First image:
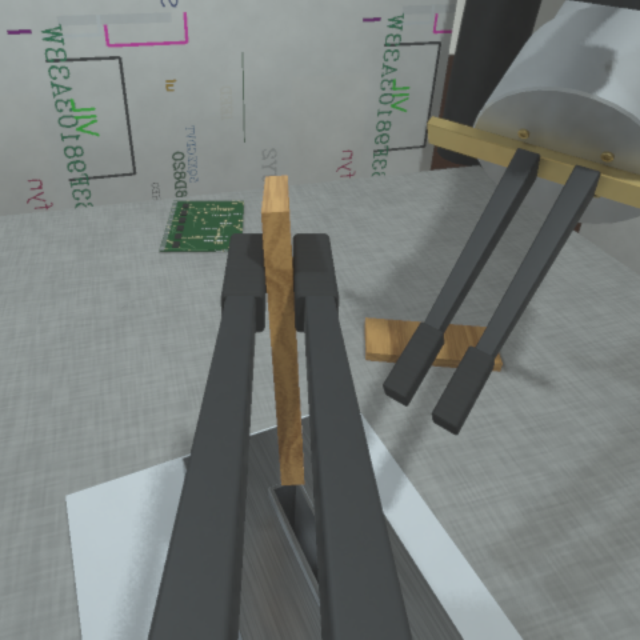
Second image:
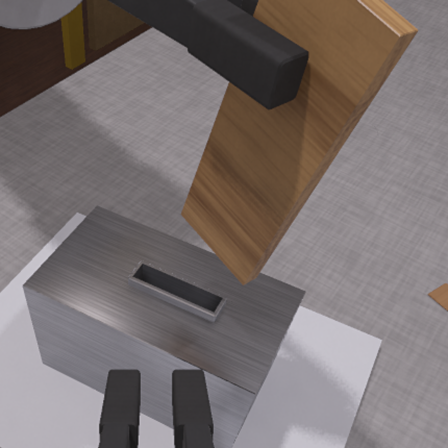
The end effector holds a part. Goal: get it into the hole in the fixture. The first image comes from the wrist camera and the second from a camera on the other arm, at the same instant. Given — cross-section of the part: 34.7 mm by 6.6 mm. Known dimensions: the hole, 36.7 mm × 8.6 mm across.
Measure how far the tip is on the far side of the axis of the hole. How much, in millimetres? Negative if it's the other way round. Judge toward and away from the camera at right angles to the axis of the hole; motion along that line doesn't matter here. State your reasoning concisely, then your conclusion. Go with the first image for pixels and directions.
The first image: tip at (292, 443), hole at (308, 532)
The second image: tip at (217, 246), hole at (177, 287)
Let g be the gap along the axis, d the offset away from the first image's camera, and s the offset to the right in the first image
s ≈ -6.5 mm
In the first image it looks 24.0 mm out along the axis: 0.53 g + 0.85 d + 0.03 s = 24.0
In the second image it looks 15.8 mm out along the axis: 0.67 g - 0.56 d - 0.49 s = 15.8
Solving: g = 28.0 mm, d = 11.0 mm
So: 11.0
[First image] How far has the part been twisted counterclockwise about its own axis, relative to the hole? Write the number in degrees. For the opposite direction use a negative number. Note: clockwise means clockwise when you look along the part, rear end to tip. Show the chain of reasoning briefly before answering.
Across its tip, its midline runs from (281, 443) to (302, 442)
Matched to the hole, that would run from (282, 446) to (301, 440)
So it's rolled about 23° clockwise
So: -23
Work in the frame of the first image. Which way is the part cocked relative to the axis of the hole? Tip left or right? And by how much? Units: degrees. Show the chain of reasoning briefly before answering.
Tip at (292, 443)
50 mm back along its center line: (282, 299)
If it were straight, that would be at (296, 317)
The difference has a component of 15.5 px left
At about 3.64 px/mm, that's 15.5 / 3.64 = 4.3 mm
Its rear end leans asin(4.3 / 50) = 5° that way, so its tip points right
So: 5° right
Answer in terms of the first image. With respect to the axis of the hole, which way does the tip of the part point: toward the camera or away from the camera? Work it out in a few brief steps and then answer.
If it were straight, the part would be seen about 39° from end-on
It's seen about 50° from end-on
Its rear end leans 50 - 39 = 11° away from the camera, so its tip points toward the camera
So: toward
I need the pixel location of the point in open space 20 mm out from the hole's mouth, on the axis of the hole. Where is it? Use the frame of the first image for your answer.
(310, 492)
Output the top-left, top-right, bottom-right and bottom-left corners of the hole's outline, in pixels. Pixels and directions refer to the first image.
(273, 489), (296, 481), (348, 580), (322, 592)
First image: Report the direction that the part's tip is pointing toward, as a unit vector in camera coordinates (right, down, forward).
[0.06, 0.94, 0.35]
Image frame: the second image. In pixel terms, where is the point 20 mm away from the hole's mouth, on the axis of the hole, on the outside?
(182, 250)
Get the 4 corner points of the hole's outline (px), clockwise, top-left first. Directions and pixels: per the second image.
(142, 263), (223, 297), (214, 312), (132, 276)
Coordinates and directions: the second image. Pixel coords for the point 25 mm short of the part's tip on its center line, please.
(244, 191)
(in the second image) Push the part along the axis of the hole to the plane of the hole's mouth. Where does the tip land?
(206, 298)
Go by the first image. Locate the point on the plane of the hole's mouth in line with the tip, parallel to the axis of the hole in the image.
(290, 499)
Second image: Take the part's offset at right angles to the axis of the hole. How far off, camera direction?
3.6 mm too close to the camera.
